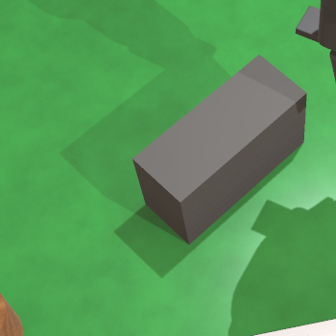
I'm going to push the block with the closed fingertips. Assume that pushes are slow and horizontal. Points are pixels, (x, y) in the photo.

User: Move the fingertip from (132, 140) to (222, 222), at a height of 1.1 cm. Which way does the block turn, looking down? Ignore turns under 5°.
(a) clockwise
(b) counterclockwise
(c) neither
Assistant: b
